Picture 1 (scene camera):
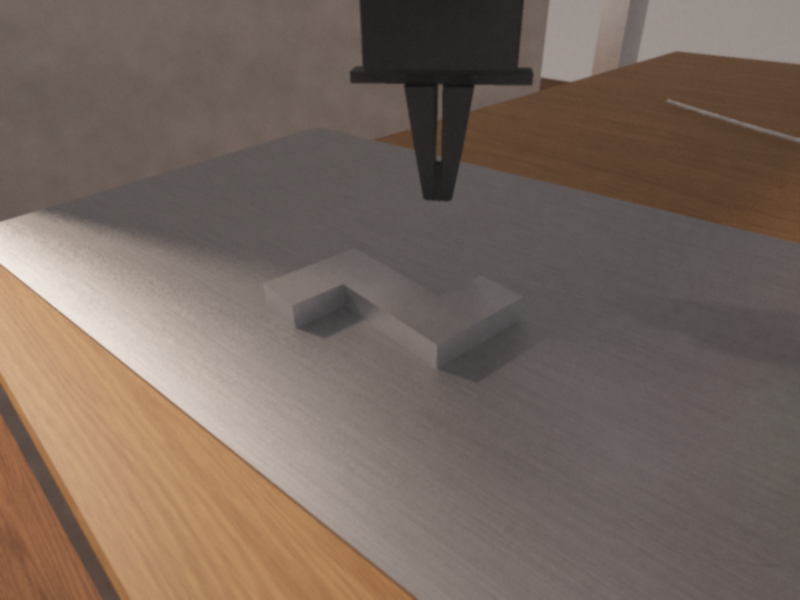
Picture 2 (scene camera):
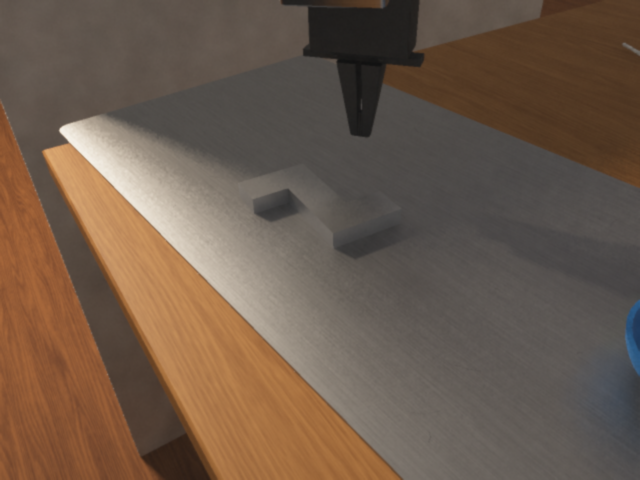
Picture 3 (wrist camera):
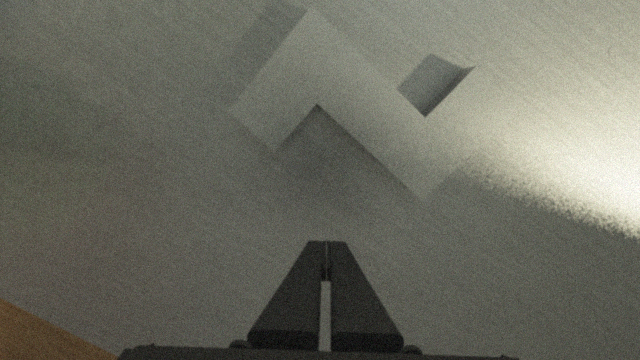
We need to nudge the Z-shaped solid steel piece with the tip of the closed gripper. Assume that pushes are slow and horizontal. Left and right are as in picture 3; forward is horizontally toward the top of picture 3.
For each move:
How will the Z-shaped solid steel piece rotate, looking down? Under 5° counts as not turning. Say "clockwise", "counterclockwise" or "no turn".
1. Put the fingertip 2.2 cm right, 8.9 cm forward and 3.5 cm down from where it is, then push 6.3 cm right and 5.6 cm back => clockwise
